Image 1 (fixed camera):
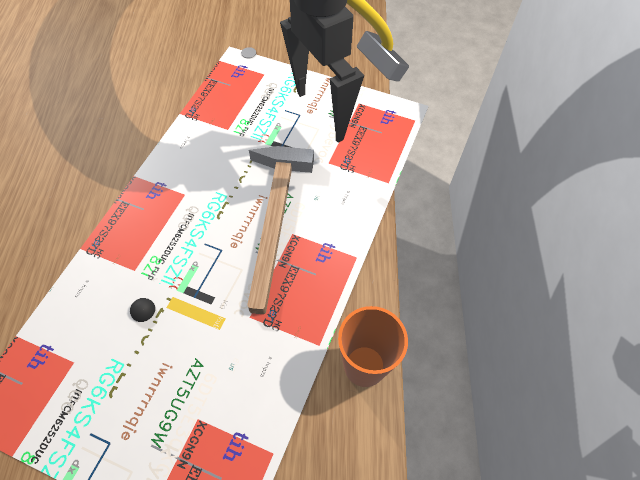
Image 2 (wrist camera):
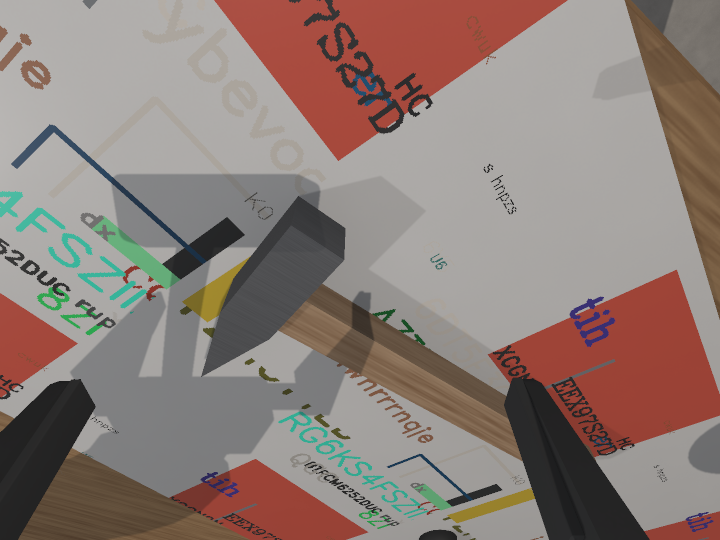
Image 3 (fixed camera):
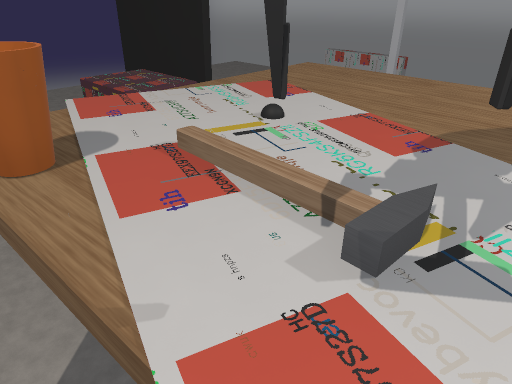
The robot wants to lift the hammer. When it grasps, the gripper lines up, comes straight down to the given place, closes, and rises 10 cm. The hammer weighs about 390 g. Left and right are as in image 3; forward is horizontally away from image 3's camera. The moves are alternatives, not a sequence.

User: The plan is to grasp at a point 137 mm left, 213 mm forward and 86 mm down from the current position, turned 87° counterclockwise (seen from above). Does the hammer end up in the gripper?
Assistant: No.

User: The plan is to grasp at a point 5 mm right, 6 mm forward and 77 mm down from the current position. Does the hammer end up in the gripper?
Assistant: No.

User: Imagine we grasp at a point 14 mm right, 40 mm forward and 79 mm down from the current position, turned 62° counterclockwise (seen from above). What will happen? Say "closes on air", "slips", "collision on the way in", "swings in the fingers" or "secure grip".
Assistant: slips
